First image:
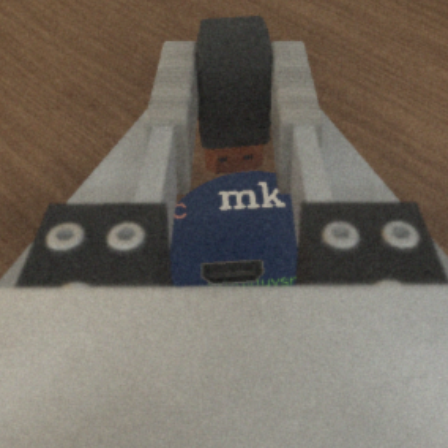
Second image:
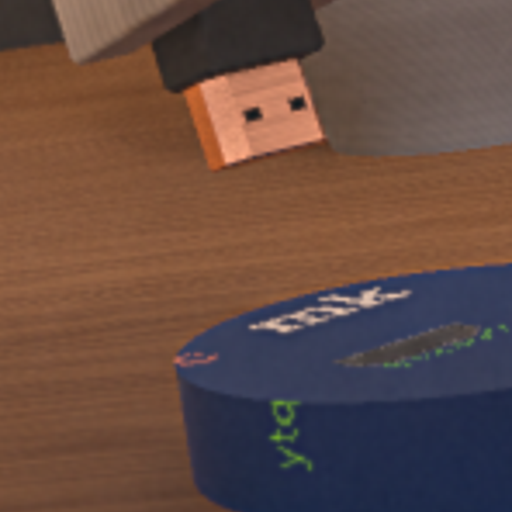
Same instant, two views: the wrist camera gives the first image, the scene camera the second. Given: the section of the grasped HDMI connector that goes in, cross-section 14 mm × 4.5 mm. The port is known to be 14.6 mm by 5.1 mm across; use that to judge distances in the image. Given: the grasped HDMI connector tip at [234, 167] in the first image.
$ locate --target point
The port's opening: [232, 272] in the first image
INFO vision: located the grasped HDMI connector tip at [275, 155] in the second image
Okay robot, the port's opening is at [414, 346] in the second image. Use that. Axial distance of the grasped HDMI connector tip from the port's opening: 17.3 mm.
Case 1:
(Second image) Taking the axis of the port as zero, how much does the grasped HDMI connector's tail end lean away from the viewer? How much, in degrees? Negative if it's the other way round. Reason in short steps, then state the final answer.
If it were straight, the grasped HDMI connector would be seen about 82° from end-on
It's seen about 94° from end-on
Its tail end leans 94 - 82 = 12° away from the viewer, so its tip points toward the viewer
Final answer: 12

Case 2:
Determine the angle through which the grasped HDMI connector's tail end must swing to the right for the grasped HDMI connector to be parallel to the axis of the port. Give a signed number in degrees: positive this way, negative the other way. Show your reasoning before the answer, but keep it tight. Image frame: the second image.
Tip at [275, 155]
10 mm back along its center line: [244, 62]
If it were straight, that would be at [260, 58]
The difference has a component of 16.8 px to the left
At about 9.71 px/mm, that's 16.8 / 9.71 = 1.7 mm
Its tail end leans asin(1.7 / 10) = 10° that way, so its tip points to the right
Final answer: 10

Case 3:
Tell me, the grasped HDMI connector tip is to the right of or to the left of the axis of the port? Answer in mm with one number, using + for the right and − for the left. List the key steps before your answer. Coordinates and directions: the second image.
Tip at [275, 155], port at [414, 346]
Gap along the axis ≈ 17.3 mm
Pushed straight in, it lands at [303, 324]
Its miss has a component of 106.5 px to the left
Scale that way ≈ 10.23 px/mm
Offset = 106.5 / 10.23 = 10.4 mm
Final answer: -10.4

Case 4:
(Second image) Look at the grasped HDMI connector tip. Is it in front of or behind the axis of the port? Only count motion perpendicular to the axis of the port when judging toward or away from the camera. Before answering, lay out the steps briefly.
The second image: tip at [275, 155], port at [414, 346]
The first image: tip at [234, 167], port at [232, 272]
Let g be the gap along the axis, d the offset away from the second image's camera, and s the offset to the right in the second image
s ≈ -10.4 mm
In the second image it looks 20.3 mm out along the axis: 0.97 g + 0.22 d + 0.01 s = 20.3
In the first image it looks 24.5 mm out along the axis: 0.47 g + 0.76 d - 0.45 s = 24.5
Solving: g = 17.6 mm, d = 15.2 mm
Final answer: behind
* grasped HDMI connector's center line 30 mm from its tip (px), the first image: [233, 57]
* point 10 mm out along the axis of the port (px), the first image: [233, 251]
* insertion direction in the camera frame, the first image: [-0.04, 0.72, 0.70]
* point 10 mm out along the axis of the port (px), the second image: [397, 240]
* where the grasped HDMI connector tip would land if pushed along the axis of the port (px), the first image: [232, 207]

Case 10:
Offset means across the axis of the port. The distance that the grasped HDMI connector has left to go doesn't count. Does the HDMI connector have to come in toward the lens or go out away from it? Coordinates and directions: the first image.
in

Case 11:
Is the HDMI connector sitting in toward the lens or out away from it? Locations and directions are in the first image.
out
